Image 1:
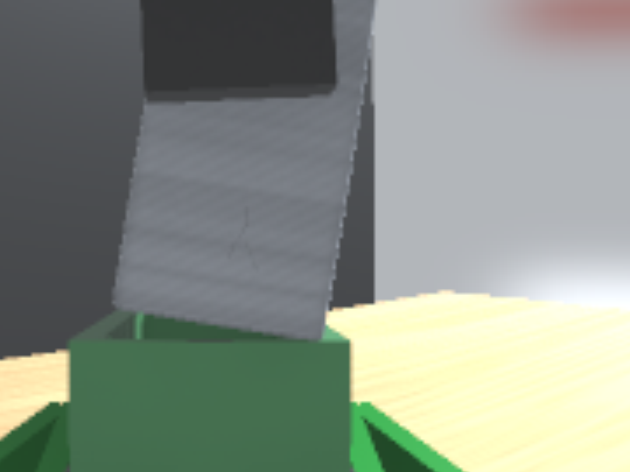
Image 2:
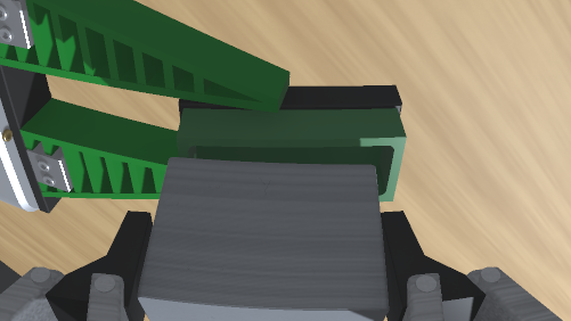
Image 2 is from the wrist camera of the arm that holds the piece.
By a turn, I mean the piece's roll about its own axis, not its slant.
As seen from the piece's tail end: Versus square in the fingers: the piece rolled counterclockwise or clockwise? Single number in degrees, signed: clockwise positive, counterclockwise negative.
0
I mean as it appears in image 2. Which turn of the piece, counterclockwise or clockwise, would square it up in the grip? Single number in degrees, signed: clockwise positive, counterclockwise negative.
0
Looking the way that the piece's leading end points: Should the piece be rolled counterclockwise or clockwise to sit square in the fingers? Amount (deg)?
0 degrees
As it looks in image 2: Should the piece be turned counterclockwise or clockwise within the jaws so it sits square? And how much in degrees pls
0 degrees
